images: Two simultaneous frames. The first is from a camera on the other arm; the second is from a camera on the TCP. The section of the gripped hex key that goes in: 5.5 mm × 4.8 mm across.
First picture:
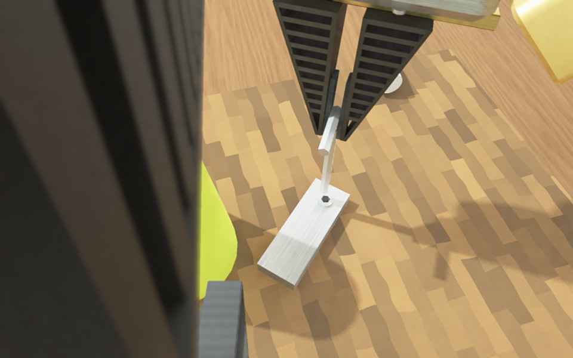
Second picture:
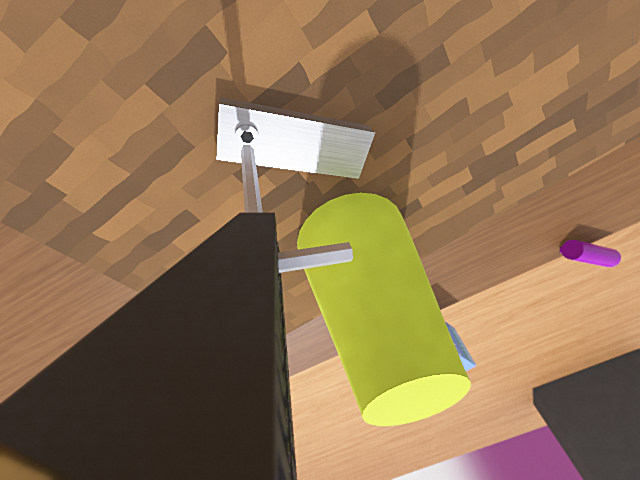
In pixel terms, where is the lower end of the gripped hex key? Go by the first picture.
[323, 190]
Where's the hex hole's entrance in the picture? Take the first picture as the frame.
[325, 199]
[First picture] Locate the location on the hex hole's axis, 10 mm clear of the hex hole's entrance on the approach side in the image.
[327, 190]
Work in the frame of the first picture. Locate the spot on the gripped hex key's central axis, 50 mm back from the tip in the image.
[331, 139]
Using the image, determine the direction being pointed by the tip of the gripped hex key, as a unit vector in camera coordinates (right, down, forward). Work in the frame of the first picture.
[-0.01, 0.55, 0.83]
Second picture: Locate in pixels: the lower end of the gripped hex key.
[247, 149]
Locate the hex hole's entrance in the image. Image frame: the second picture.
[247, 137]
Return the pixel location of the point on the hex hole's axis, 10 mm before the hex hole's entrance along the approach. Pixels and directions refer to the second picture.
[247, 147]
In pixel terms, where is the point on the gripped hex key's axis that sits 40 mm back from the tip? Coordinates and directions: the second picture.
[252, 201]
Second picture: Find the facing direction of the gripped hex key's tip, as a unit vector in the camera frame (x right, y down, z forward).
[-0.21, -0.64, 0.74]
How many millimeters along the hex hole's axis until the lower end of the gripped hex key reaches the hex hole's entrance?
8.2 mm
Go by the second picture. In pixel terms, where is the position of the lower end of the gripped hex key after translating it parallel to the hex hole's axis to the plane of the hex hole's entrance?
[247, 141]
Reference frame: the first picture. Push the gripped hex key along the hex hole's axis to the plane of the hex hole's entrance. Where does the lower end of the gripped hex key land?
[322, 197]
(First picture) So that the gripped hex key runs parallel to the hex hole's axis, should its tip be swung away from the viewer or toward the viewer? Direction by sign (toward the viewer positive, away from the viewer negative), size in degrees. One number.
2
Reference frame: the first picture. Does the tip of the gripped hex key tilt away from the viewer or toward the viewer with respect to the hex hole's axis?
Away
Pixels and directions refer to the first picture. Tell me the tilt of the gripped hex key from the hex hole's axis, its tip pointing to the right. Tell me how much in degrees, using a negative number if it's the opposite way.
0
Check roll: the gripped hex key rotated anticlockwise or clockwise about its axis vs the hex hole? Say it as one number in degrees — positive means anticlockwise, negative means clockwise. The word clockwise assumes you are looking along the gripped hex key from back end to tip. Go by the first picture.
14
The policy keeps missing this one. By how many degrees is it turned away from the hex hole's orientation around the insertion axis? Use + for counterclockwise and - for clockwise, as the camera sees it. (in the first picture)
14°
